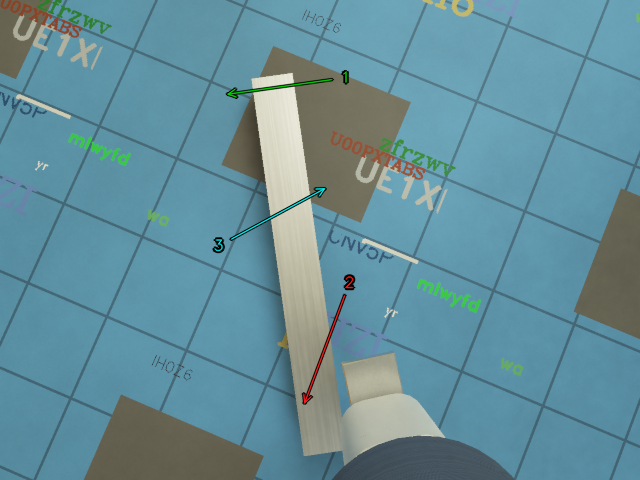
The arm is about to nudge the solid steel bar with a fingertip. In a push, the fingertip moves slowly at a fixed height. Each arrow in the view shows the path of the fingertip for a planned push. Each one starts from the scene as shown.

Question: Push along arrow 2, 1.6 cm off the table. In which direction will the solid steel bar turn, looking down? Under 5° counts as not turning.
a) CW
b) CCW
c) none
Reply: a

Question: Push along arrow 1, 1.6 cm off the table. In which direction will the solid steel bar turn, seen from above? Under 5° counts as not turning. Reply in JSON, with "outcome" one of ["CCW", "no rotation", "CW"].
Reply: {"outcome": "CCW"}
